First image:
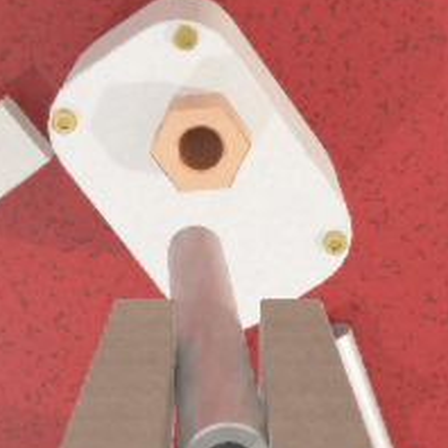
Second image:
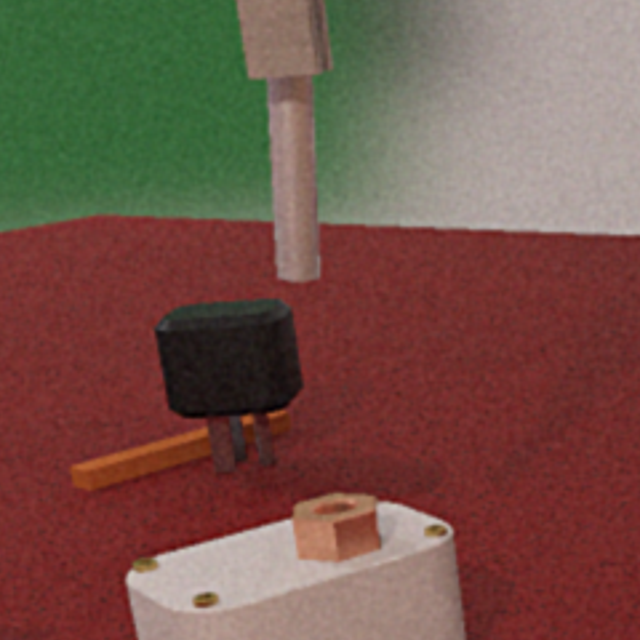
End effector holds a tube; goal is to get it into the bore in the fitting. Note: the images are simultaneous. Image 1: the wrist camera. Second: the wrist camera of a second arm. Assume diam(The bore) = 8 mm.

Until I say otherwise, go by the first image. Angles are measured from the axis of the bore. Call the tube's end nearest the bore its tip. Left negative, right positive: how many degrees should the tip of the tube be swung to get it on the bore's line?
3.5°
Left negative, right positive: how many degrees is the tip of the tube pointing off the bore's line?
-3.5°
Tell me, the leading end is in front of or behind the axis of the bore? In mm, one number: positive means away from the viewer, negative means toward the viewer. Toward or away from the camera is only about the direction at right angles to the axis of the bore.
0
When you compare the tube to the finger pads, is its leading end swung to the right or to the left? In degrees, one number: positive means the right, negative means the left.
-3.9
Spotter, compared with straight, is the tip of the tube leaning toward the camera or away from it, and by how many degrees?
Away from the camera, 6.7°
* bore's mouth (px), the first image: [200, 149]
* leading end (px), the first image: [195, 252]
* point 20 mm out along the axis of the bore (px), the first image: [198, 190]
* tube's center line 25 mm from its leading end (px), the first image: [205, 321]
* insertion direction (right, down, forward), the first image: [-0.02, -0.24, 0.97]
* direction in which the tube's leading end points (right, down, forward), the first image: [-0.08, -0.13, 0.99]
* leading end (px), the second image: [298, 276]
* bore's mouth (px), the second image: [333, 506]
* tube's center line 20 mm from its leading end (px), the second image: [293, 160]
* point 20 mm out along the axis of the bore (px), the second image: [318, 403]
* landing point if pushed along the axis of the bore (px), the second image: [333, 506]
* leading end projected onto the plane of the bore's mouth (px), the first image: [201, 150]
